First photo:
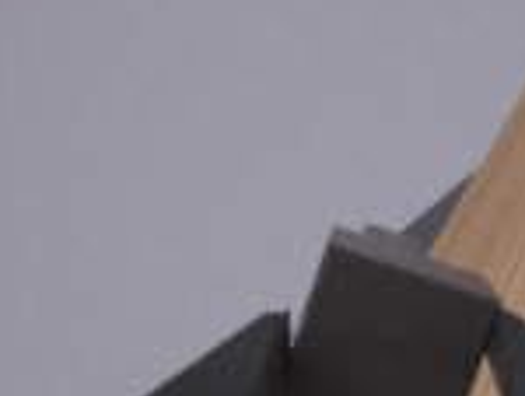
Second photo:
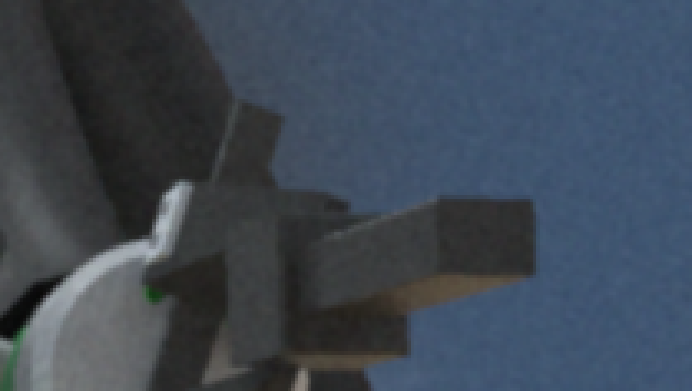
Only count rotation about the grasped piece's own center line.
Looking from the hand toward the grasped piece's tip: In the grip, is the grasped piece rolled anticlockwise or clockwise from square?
clockwise
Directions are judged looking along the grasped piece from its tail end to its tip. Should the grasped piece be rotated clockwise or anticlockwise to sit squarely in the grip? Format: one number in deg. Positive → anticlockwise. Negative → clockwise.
20
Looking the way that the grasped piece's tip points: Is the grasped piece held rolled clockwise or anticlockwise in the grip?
clockwise
